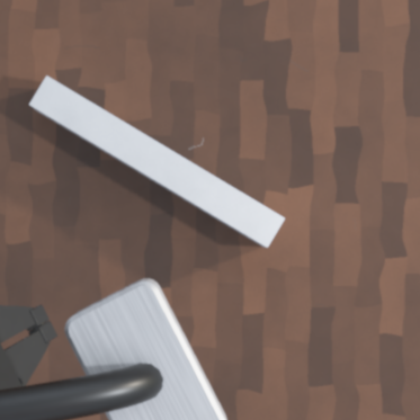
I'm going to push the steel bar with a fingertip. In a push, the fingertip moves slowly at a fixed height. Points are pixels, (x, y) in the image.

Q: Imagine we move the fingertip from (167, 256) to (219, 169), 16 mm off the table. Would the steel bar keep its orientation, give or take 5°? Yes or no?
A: No
